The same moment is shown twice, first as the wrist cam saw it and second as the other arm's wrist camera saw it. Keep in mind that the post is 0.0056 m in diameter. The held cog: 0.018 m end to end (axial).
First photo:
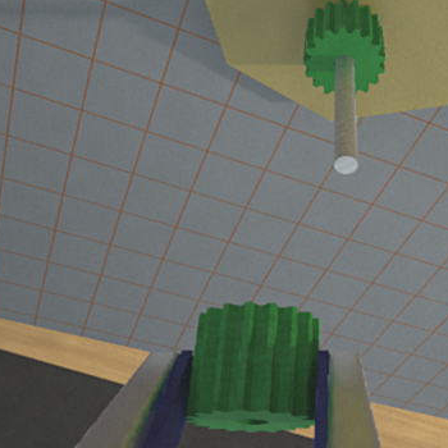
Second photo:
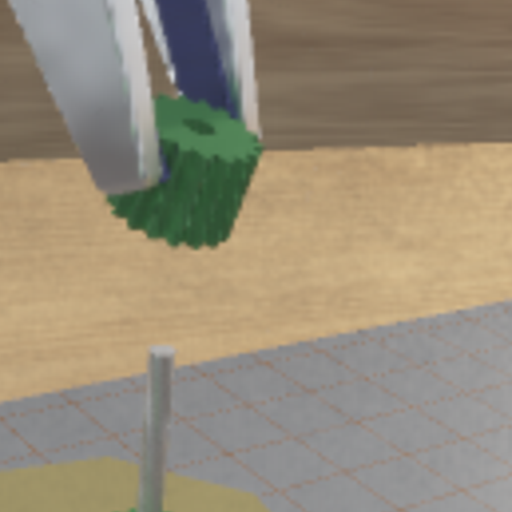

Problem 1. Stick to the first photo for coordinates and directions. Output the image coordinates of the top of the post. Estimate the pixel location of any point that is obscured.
(346, 165)
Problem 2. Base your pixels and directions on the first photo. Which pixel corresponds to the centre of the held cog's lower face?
(259, 321)
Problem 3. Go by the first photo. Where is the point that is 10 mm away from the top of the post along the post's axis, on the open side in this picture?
(346, 195)
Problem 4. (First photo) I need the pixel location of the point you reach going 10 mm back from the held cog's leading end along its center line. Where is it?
(255, 374)
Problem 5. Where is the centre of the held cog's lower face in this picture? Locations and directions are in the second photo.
(167, 214)
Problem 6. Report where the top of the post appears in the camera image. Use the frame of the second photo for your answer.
(162, 349)
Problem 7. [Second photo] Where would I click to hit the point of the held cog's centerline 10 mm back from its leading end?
(184, 167)
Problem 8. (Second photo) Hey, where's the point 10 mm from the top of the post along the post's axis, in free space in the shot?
(165, 304)
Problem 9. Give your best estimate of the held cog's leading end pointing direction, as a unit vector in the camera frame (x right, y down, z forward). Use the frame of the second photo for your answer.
[-0.36, 0.81, 0.45]
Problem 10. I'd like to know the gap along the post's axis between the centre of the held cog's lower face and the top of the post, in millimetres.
36
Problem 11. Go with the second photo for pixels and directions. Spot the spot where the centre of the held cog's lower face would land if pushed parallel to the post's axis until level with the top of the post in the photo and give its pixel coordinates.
(154, 391)
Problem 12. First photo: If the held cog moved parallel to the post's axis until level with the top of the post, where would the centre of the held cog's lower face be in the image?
(274, 194)
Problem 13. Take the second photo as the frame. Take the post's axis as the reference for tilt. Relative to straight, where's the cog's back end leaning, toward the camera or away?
It's leaning toward the camera.
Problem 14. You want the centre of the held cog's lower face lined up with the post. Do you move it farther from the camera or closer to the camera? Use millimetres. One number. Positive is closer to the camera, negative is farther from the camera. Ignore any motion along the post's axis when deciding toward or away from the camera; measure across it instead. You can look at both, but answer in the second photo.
-20
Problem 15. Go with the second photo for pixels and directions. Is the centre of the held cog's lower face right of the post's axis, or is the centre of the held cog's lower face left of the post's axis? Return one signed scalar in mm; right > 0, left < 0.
-1
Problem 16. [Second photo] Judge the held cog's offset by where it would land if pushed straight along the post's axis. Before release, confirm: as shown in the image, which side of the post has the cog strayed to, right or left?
Left
